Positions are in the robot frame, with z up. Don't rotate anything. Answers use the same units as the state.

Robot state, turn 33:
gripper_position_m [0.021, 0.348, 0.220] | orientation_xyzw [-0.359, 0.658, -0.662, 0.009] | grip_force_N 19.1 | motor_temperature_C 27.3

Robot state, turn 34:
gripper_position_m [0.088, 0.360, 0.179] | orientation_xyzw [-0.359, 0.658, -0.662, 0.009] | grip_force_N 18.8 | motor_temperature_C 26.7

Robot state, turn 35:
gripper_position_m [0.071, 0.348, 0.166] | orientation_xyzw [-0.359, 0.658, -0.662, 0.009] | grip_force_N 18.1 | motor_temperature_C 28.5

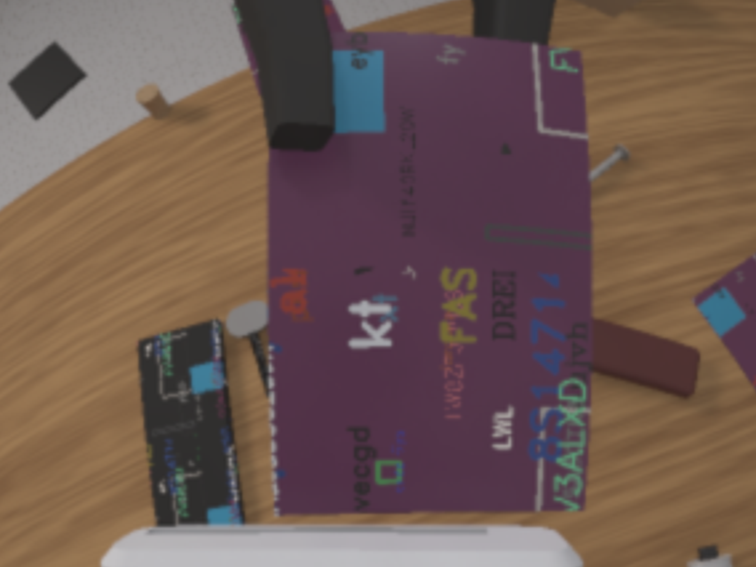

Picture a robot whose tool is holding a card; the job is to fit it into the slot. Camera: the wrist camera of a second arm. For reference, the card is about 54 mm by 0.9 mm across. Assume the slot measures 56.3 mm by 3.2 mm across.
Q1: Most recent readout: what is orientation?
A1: [-0.359, 0.658, -0.662, 0.009]
